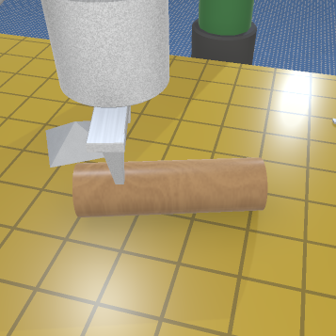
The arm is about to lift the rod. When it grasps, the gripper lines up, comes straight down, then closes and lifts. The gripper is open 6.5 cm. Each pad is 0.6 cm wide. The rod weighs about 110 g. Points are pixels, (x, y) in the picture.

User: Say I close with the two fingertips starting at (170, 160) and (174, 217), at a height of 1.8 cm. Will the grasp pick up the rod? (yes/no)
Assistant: yes
